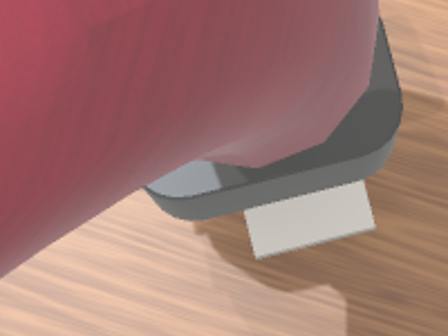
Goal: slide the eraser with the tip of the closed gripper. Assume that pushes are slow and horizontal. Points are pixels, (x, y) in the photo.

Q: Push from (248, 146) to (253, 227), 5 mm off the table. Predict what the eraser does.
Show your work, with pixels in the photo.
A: In the photo, it goes mostly down.
The center of mass is at (309, 219).
The push's line passes left of the center of mass.
Pushing down, left of the center of mass, turns it counterclockwise.
Answer: It slides, and turns counterclockwise by about 30° (seen from above).
